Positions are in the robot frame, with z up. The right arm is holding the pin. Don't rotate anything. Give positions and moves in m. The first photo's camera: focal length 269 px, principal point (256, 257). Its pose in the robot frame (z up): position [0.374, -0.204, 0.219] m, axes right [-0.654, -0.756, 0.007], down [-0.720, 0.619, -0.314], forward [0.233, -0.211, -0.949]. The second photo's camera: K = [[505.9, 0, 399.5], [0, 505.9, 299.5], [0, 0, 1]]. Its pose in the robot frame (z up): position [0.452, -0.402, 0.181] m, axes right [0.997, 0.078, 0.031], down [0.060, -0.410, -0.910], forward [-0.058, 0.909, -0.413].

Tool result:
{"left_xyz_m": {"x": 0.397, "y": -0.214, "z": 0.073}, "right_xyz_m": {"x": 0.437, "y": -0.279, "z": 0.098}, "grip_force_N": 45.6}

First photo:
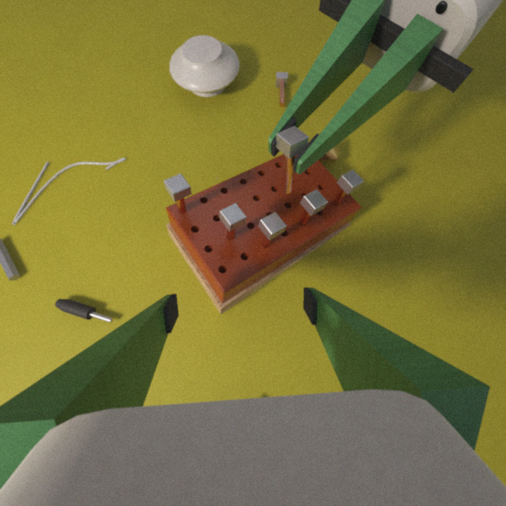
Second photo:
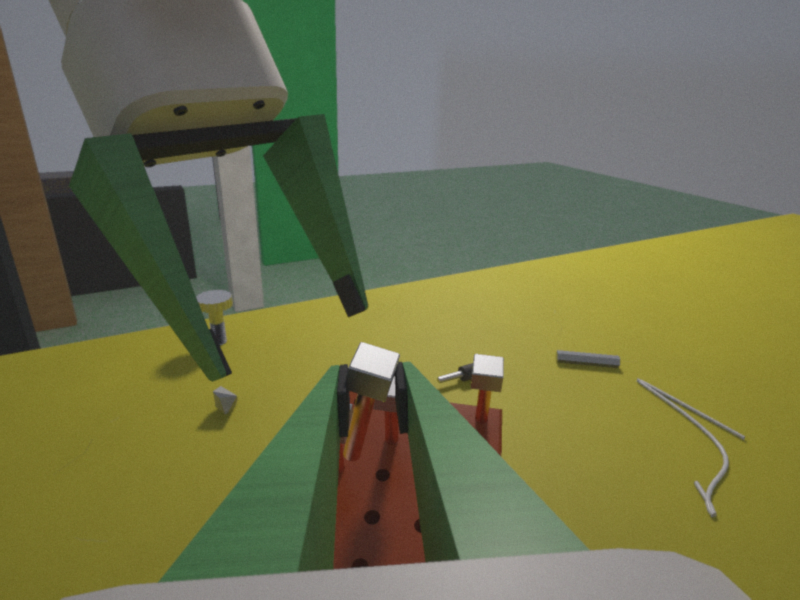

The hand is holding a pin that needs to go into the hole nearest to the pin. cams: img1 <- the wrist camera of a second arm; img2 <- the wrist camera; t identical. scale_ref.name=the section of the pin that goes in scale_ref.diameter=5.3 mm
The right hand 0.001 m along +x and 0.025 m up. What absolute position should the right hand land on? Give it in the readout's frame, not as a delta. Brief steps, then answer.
Now at {"x": 0.437, "y": -0.279, "z": 0.098}
Move by {"x": 0.001, "y": 0.000, "z": 0.025}
x: 0.437 + 0.001 = 0.438
y: -0.279 + 0.000 = -0.279
z: 0.098 + 0.025 = 0.123
Final answer: {"x": 0.438, "y": -0.279, "z": 0.123}
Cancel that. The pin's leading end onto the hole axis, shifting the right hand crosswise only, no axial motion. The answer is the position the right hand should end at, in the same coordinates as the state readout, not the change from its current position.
{"x": 0.442, "y": -0.278, "z": 0.098}
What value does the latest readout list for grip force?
45.6 N
